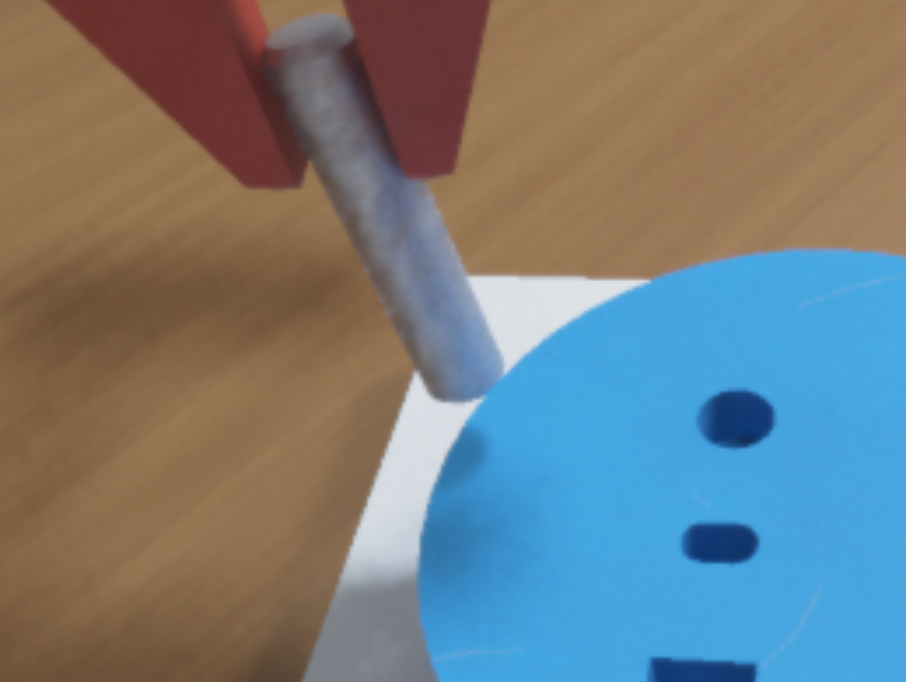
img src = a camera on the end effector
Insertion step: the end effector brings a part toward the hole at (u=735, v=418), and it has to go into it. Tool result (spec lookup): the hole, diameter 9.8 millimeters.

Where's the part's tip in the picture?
[469, 384]

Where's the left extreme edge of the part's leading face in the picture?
[440, 392]

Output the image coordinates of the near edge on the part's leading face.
[470, 401]

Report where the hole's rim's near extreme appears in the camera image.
[744, 447]

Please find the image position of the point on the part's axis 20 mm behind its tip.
[400, 238]

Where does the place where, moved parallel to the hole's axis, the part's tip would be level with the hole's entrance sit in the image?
[489, 442]

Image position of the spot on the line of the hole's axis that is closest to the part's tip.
[730, 358]

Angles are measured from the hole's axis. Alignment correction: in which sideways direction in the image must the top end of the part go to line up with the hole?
Right

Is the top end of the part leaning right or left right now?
Left

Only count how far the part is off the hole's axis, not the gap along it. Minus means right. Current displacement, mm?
30.2 mm

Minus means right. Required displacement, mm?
-30.2 mm

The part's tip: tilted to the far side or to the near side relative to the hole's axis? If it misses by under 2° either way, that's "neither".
near side

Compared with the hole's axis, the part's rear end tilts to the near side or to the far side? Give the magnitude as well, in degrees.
far side, 9°
